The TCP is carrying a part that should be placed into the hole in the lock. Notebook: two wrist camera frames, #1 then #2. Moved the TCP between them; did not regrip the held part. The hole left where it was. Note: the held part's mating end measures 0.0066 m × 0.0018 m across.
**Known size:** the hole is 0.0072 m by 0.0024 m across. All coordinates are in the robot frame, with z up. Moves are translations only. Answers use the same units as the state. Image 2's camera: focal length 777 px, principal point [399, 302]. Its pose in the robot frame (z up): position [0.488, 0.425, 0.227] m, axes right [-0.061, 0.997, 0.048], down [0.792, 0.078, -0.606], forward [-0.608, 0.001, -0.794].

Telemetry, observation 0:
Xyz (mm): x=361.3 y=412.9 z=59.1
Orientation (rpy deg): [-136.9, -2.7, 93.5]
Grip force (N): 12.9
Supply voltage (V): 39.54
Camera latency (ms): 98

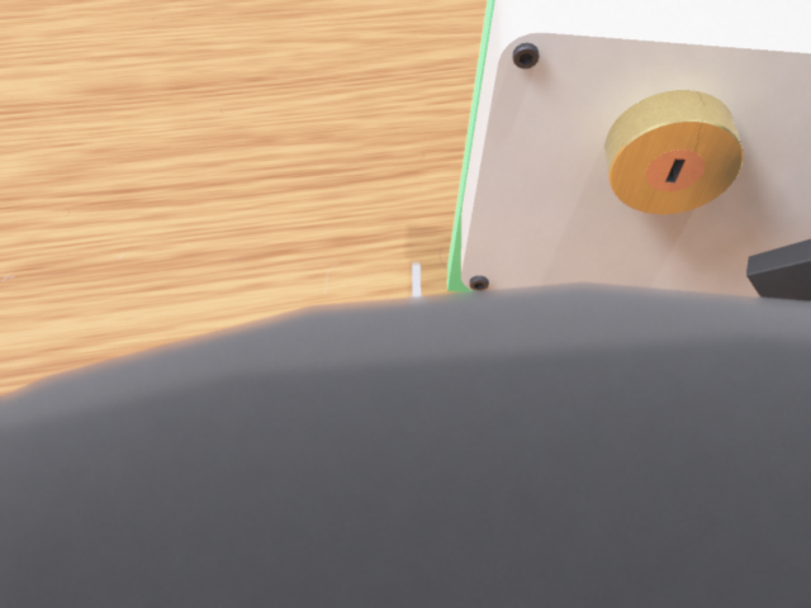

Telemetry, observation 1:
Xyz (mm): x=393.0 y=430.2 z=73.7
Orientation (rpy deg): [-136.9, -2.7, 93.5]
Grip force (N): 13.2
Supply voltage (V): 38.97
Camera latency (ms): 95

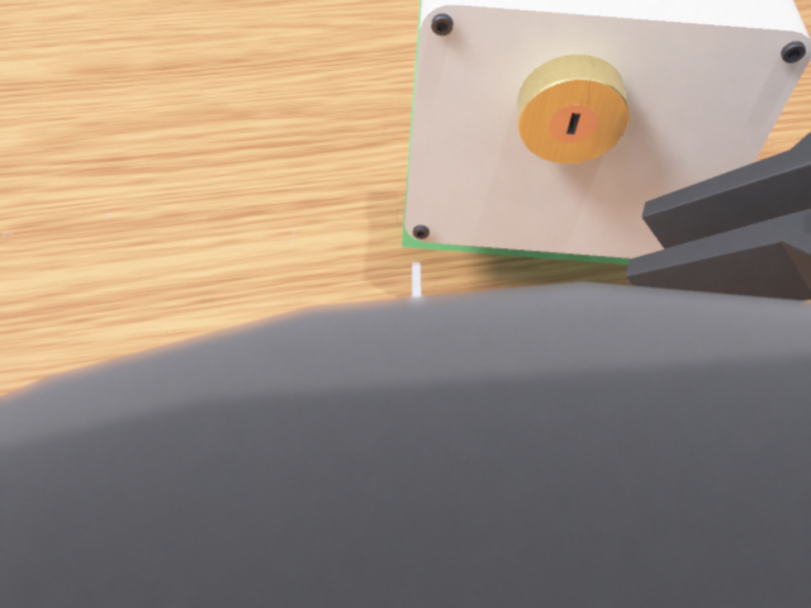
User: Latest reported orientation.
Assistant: [-136.9, -2.7, 93.5]
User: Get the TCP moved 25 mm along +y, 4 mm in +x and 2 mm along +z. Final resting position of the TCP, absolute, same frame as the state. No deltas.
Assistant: x=397.0 y=455.2 z=75.7
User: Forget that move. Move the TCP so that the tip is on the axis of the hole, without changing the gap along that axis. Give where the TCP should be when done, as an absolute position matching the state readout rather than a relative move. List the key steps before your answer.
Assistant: Now at x=393.0 y=430.2 z=73.7
Move by x=0.0 y=38.8 z=17.0
x: 393.0 + 0.0 = 393.0
y: 430.2 + 38.8 = 469.0
z: 73.7 + 17.0 = 90.7
Answer: x=393.0 y=469.0 z=90.7
